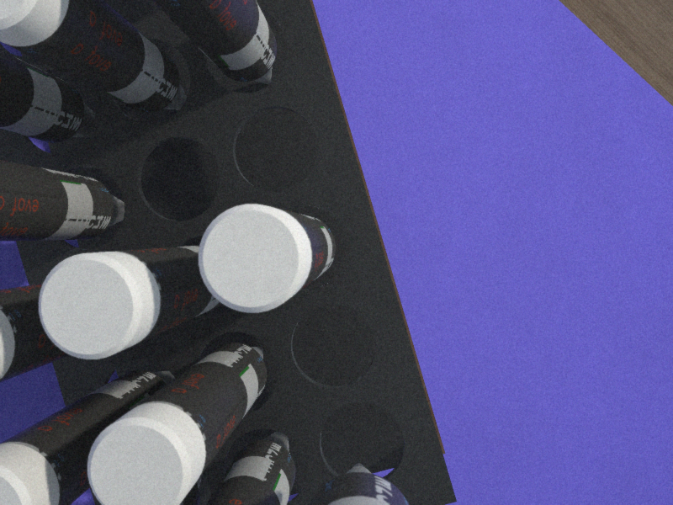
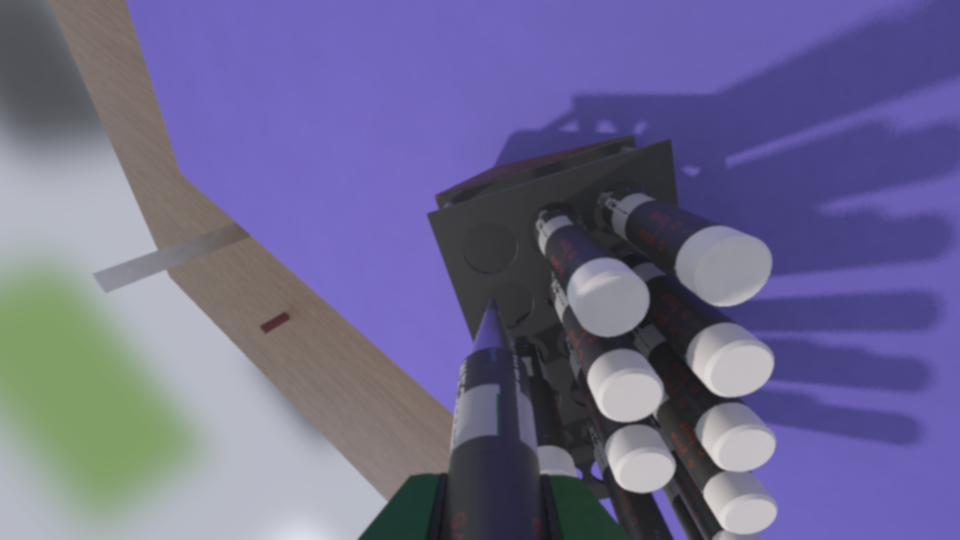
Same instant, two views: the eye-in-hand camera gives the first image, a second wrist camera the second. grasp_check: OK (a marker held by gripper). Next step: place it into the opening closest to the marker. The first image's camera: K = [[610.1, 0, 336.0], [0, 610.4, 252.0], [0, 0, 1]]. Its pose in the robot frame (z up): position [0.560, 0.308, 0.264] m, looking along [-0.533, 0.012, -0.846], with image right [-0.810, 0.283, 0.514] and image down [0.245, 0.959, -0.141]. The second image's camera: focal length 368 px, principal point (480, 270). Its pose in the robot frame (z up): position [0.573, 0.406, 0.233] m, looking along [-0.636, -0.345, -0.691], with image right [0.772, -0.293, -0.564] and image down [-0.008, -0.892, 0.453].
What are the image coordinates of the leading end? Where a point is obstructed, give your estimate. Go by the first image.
(358, 467)
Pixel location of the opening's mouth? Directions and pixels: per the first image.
(361, 444)
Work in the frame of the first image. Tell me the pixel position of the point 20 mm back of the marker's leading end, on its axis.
(359, 498)
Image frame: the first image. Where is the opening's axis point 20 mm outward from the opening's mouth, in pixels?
(359, 474)
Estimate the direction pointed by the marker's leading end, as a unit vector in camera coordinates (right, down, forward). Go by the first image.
[0.03, 0.08, 1.00]
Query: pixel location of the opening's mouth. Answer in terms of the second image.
(490, 249)
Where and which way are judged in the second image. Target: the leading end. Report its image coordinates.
(492, 300)
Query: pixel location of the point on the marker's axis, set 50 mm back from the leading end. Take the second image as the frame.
(493, 429)
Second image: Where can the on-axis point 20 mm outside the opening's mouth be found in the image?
(492, 266)
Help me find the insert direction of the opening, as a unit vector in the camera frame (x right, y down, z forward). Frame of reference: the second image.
[-0.01, -0.36, 0.93]
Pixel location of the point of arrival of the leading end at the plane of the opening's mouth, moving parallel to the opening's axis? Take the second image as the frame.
(489, 264)
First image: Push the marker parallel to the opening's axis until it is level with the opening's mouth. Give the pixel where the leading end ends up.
(362, 418)
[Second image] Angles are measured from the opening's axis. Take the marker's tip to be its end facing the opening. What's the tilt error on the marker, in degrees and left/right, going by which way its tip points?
2° right
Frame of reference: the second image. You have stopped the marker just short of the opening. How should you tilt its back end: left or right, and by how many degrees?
Right, 2°
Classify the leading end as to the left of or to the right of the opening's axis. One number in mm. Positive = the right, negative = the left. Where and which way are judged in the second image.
-0.8
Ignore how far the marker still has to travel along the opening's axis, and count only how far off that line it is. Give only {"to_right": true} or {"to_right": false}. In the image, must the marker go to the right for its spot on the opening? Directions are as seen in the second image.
{"to_right": true}
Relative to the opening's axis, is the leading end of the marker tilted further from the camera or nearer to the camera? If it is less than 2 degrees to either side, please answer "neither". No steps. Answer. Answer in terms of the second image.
nearer
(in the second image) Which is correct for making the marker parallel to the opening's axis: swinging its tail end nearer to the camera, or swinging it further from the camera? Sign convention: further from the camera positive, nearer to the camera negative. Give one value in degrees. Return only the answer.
-6
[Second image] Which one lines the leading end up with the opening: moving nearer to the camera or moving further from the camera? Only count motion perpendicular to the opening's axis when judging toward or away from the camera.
nearer
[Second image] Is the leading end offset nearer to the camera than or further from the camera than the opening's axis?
further
